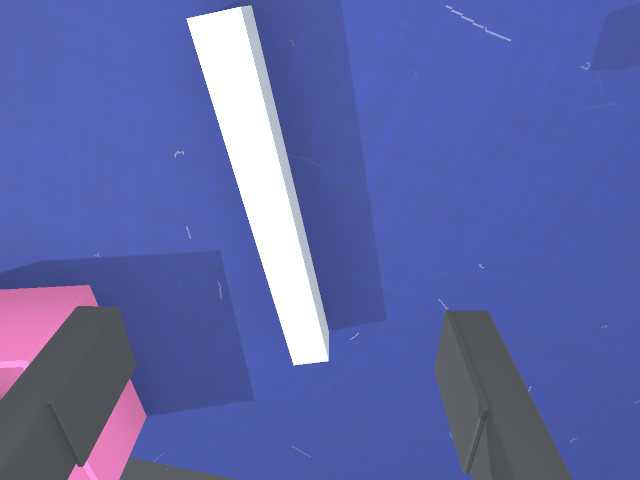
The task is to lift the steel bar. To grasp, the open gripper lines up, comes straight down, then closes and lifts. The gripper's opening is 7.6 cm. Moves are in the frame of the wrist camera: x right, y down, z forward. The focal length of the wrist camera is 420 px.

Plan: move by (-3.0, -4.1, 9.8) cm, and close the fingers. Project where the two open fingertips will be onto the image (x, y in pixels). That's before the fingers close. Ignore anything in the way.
(158, 203) and (316, 205)

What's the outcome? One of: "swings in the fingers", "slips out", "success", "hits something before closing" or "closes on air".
success

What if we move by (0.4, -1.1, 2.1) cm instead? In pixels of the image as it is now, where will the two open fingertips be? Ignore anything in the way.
(175, 284) and (433, 286)

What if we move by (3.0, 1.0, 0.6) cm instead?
(255, 371) and (551, 375)

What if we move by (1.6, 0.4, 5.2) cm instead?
(235, 314) and (442, 317)
